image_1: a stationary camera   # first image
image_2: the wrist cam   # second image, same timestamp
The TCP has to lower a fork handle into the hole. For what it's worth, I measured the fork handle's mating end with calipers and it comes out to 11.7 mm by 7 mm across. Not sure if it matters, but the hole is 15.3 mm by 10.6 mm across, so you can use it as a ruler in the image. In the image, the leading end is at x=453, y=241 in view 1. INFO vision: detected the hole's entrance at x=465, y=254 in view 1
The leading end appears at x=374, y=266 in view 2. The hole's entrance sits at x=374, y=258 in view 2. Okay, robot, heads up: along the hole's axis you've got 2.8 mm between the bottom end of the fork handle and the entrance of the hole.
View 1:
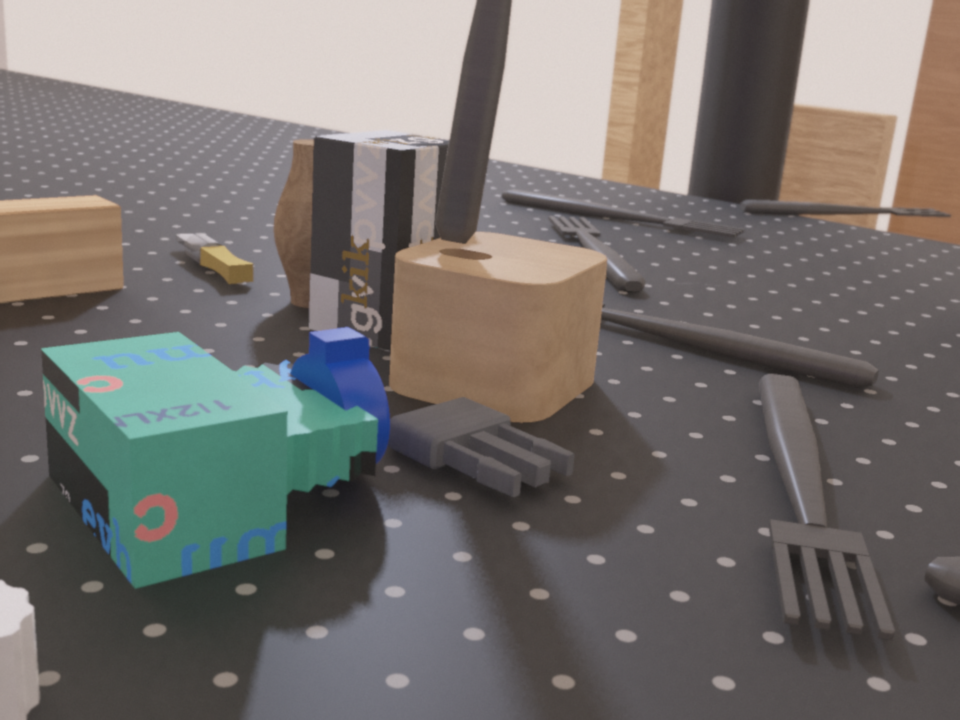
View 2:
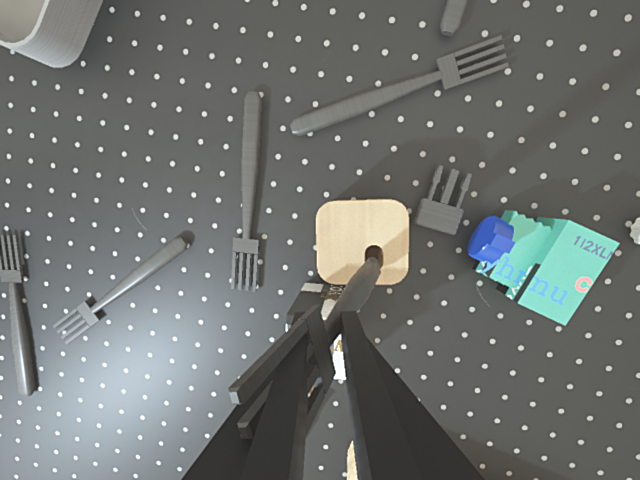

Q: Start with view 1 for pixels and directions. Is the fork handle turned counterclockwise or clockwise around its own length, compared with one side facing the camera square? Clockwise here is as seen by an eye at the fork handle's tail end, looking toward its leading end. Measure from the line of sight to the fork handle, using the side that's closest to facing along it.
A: clockwise
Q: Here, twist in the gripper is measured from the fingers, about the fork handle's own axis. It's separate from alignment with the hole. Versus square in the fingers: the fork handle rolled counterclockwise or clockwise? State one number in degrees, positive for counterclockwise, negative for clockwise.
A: 13
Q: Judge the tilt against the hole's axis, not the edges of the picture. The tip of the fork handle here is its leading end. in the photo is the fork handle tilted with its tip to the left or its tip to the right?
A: left
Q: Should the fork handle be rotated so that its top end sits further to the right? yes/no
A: no
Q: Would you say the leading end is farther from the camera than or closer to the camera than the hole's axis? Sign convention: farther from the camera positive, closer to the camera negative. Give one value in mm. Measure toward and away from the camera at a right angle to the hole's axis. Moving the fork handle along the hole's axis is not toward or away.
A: 1.8
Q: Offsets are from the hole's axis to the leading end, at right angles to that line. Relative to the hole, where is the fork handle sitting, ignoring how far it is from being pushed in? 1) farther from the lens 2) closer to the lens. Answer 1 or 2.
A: 1
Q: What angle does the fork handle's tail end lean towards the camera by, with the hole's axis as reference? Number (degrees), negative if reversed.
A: -9
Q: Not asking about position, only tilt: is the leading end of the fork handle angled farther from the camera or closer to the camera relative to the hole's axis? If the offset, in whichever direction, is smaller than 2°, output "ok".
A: closer
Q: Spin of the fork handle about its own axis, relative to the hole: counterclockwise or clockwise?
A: counterclockwise
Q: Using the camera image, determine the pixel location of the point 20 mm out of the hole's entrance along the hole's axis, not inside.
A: x=470, y=181
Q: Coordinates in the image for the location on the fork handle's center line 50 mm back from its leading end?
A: x=484, y=57
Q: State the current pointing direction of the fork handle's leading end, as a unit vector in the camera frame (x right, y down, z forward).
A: [-0.17, 0.97, 0.15]
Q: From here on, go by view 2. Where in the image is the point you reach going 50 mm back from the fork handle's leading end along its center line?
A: x=357, y=290
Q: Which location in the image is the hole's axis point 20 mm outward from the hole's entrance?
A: x=376, y=265
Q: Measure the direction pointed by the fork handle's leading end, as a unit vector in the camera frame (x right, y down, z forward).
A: [0.31, -0.12, 0.94]
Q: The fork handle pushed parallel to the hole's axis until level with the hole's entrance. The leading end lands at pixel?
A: x=374, y=265
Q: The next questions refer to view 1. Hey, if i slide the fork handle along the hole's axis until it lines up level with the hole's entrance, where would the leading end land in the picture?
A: x=452, y=251
